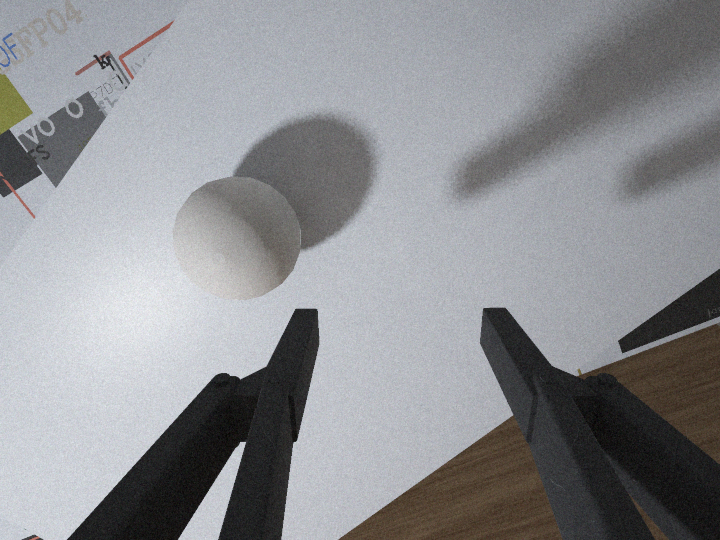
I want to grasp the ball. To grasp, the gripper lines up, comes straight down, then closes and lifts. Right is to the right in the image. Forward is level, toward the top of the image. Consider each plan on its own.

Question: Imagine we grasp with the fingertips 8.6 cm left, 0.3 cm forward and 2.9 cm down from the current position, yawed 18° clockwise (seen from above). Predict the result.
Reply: It slips out as the fingers close.

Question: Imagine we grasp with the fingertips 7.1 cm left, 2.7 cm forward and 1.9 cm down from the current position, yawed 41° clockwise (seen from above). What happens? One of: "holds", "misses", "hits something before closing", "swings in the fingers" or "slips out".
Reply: slips out

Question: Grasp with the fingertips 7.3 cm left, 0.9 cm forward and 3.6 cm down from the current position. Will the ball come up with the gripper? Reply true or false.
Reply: true

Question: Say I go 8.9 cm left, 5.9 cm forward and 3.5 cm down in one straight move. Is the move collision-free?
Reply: No.

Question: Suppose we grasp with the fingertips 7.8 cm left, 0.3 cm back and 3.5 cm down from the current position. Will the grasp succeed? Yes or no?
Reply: No

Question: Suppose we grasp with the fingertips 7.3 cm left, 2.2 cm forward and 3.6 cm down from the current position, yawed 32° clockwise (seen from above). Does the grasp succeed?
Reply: Yes

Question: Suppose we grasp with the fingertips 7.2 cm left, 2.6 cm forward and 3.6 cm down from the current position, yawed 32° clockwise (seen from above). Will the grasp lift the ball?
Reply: Yes
